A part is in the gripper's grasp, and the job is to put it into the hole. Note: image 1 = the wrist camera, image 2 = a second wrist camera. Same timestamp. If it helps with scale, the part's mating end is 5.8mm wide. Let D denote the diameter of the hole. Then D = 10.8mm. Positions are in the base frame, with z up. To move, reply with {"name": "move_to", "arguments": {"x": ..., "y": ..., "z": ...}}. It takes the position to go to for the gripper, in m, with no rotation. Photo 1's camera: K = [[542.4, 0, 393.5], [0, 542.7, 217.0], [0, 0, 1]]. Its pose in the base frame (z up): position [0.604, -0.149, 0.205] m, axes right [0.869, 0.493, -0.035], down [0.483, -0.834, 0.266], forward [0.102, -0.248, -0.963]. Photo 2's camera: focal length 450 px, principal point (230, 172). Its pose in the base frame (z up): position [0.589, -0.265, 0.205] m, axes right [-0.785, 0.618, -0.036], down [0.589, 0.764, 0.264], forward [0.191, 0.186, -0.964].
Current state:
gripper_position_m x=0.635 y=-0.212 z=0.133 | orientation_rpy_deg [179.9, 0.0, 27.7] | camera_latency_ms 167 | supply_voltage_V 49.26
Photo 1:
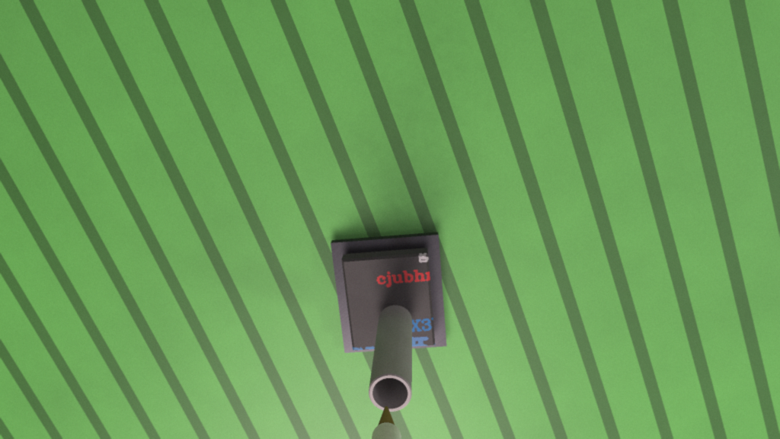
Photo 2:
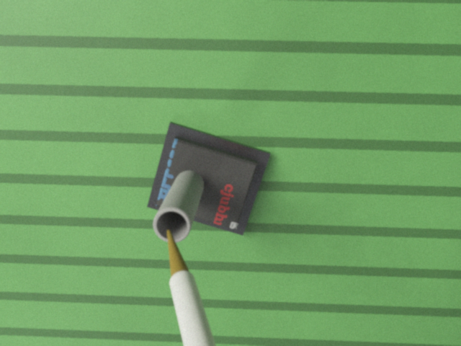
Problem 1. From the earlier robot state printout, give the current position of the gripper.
x=0.635 y=-0.212 z=0.133
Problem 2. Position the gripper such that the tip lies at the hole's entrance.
{"name": "move_to", "arguments": {"x": 0.636, "y": -0.211, "z": 0.126}}
